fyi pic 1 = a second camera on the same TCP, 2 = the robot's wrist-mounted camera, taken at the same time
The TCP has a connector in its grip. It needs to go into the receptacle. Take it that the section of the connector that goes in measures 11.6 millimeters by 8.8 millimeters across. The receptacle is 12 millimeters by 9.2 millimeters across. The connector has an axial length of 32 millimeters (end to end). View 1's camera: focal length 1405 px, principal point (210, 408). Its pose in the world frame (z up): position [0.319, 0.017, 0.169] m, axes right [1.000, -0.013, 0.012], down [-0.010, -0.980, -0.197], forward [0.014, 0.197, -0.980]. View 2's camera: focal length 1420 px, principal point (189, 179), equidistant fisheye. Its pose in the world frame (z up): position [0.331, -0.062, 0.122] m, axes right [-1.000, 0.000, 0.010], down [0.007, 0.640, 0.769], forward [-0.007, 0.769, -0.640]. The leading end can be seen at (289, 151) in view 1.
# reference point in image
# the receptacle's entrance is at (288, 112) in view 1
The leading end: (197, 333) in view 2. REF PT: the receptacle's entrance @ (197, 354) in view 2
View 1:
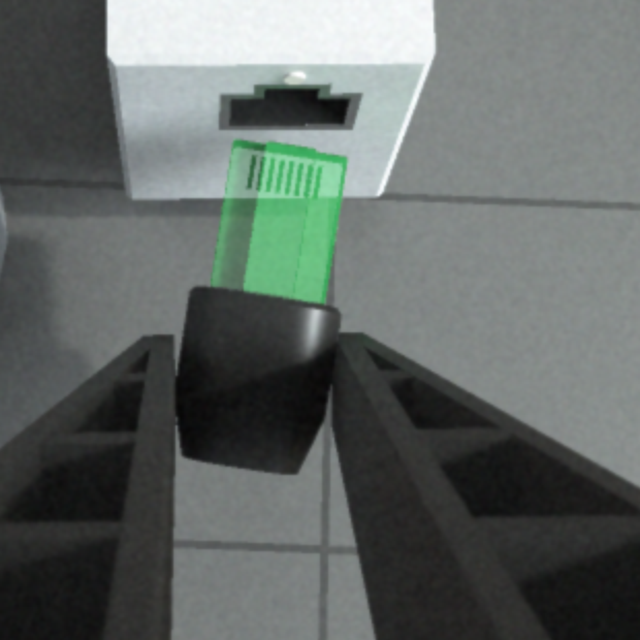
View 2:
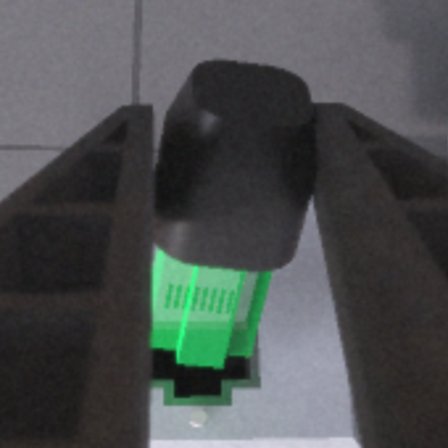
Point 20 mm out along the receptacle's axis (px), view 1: (293, 300)
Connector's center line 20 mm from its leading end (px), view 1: (258, 345)
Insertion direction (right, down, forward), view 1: [-0.01, -0.98, 0.20]
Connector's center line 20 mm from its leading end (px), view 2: (229, 191)
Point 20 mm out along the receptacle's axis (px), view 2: (198, 249)
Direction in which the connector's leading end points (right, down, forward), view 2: [-0.16, 0.80, 0.58]
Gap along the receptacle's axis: 4.3 mm
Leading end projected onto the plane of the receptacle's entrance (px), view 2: (197, 353)
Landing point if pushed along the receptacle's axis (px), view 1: (288, 112)

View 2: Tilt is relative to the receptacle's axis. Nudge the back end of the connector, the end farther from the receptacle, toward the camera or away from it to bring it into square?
Toward the camera

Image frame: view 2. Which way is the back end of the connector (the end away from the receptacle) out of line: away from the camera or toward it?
Away from the camera

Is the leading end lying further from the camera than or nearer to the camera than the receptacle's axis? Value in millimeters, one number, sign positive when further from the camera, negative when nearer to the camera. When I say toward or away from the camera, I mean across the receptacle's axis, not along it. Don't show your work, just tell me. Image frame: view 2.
0.1

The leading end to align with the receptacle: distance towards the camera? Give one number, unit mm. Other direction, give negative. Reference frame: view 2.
0.1

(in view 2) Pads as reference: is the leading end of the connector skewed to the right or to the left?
Left

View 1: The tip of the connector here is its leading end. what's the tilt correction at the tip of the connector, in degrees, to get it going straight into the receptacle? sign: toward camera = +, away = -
-14°

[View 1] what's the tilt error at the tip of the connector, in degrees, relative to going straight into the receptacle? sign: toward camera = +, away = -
+14°
